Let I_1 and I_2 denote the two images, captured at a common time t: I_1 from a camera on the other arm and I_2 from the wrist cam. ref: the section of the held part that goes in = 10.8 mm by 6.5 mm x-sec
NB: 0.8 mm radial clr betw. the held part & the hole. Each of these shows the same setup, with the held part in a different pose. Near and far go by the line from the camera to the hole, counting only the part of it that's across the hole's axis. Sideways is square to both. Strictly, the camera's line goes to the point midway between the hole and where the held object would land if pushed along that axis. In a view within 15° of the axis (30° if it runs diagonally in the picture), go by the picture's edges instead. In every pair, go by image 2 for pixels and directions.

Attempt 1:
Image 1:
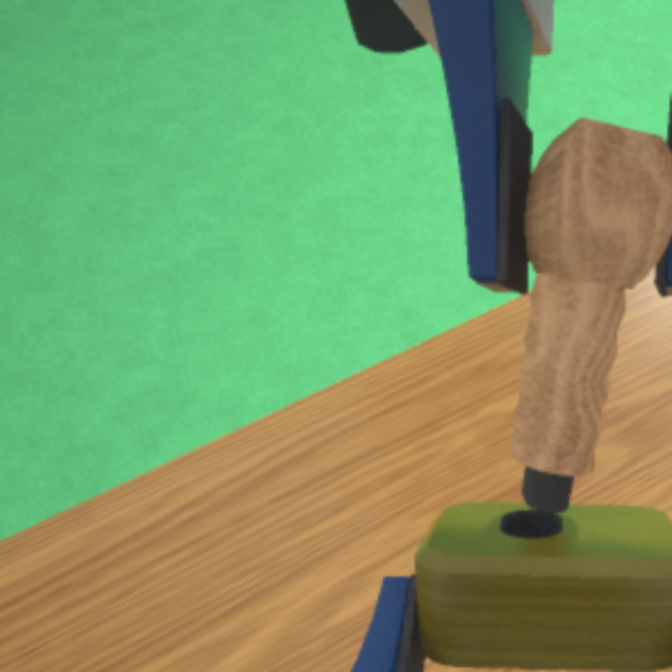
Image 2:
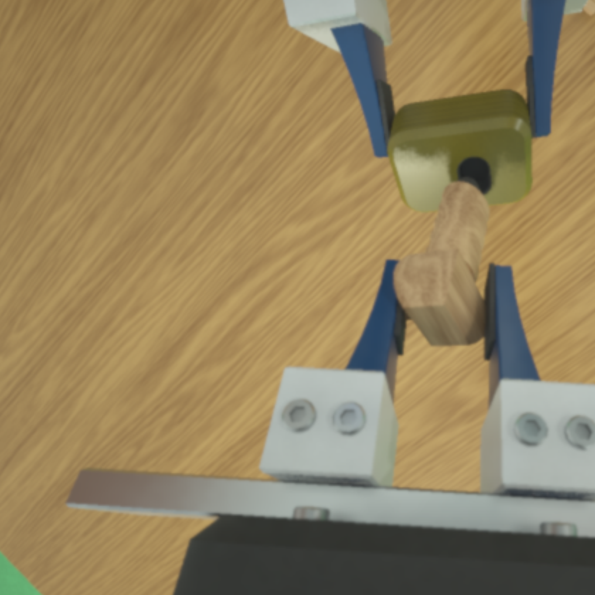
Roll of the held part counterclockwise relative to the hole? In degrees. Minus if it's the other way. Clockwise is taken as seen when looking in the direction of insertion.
11

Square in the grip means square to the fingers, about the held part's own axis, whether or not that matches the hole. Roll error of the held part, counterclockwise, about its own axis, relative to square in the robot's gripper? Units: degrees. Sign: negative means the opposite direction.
23

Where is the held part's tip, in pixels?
[469, 192]

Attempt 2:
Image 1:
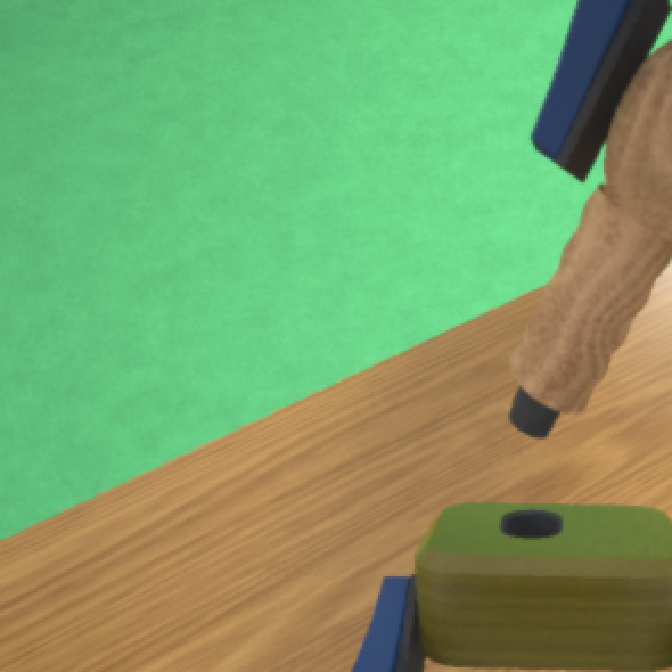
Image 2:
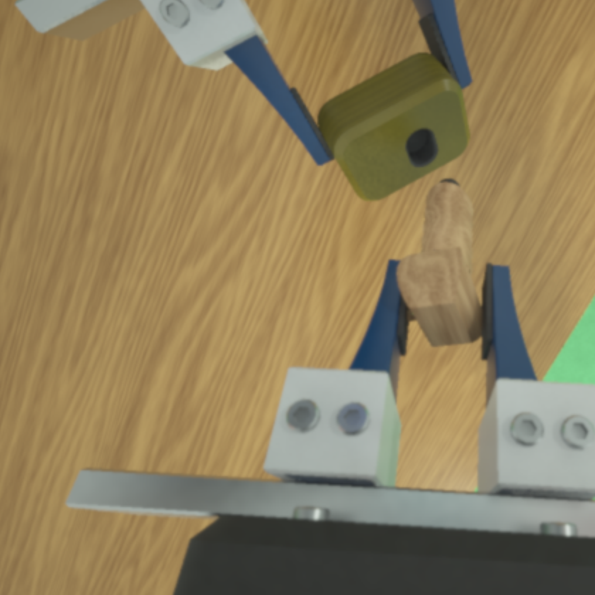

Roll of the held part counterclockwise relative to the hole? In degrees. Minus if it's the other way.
2

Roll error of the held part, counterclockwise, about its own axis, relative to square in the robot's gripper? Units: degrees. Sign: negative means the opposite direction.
17

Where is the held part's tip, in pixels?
[450, 193]
